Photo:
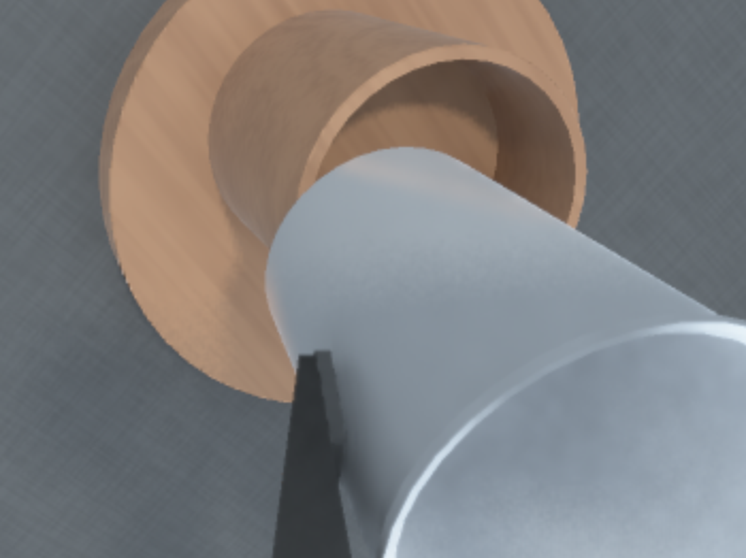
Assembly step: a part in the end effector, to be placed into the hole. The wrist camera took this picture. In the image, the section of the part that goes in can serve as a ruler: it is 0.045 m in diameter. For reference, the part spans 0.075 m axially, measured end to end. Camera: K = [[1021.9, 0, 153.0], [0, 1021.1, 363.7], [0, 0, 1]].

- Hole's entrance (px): (444, 205)
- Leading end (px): (383, 264)
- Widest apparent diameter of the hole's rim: 294 px
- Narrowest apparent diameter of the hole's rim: 245 px
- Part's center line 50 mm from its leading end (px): (513, 418)
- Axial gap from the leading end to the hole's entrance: 4 mm
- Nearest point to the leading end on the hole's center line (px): (455, 212)
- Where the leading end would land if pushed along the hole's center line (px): (374, 256)
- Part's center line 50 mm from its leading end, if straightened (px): (522, 376)
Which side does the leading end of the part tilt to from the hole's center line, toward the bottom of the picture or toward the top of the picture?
Up
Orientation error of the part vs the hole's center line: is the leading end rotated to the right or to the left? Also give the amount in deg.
0°
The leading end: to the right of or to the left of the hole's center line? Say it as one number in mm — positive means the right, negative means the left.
-13
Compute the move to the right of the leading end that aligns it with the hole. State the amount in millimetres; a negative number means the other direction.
13
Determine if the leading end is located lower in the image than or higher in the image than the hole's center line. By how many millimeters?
Lower, 9 mm
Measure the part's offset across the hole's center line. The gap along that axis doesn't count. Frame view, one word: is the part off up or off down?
down
